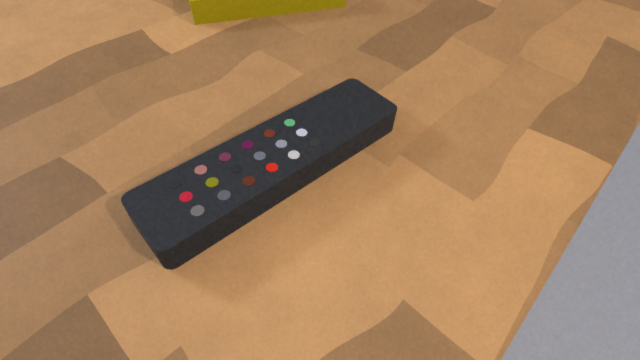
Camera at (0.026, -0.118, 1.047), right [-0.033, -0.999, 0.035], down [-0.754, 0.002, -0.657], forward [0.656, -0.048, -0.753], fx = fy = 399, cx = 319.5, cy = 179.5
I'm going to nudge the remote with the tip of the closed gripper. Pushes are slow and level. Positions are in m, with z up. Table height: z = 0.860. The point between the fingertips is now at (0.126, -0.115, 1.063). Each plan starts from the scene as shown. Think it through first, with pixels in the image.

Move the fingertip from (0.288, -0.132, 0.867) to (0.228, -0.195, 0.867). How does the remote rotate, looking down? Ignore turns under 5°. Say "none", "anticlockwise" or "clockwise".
Center of mass: (276, 157)
Path: (317, 77) to (412, 129)
Looking along the push, its line passes 0.084 m left of the center of mass.
Pushing on the left turns it clockwise.
Answer: clockwise

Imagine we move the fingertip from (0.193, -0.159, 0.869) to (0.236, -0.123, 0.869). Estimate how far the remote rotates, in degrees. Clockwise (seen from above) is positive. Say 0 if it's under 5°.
Center of mass: (276, 157)
Path: (366, 166) to (307, 120)
Looking along the push, its line passes 0.038 m right of the center of mass.
Pushing on the right turns it counterclockwise.
Answer: -27
